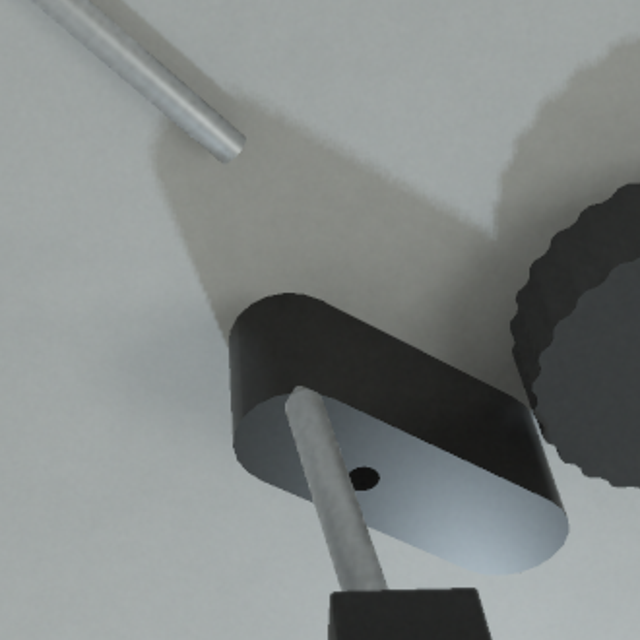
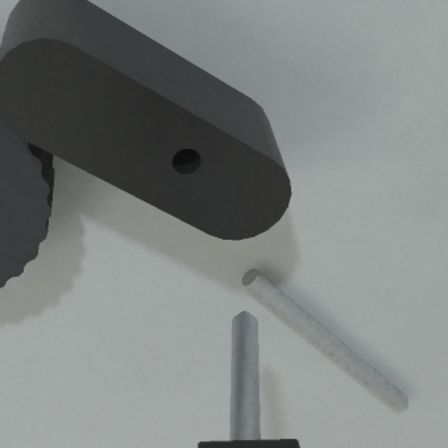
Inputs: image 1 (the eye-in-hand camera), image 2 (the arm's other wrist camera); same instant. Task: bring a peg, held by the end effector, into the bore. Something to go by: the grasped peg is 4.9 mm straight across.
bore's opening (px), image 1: [362, 479]
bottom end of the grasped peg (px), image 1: [298, 389]
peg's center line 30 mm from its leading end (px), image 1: [357, 569]
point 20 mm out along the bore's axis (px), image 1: [379, 581]
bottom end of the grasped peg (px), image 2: [244, 313]
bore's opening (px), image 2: [186, 161]
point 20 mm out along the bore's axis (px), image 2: [197, 225]
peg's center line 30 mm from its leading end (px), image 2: [244, 430]
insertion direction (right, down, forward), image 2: [0.01, -0.66, 0.75]
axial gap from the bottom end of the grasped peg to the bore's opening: 10.5 mm
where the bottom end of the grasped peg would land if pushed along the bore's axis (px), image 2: [237, 278]
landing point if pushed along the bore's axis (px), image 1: [292, 339]

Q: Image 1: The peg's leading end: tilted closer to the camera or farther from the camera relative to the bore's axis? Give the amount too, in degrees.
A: closer, 3°

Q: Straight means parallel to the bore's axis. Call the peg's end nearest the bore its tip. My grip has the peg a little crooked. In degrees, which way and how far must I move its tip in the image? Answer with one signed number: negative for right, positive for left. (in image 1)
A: -8°

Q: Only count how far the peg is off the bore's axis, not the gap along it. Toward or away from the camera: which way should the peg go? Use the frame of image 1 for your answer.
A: Away from the camera

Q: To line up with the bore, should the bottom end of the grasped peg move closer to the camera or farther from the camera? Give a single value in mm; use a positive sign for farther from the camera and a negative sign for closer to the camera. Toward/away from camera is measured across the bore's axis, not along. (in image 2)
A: -29.2

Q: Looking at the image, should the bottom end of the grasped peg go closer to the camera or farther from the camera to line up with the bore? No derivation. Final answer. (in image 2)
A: closer

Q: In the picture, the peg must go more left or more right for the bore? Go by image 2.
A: More left

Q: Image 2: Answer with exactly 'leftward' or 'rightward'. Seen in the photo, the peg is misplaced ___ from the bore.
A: rightward
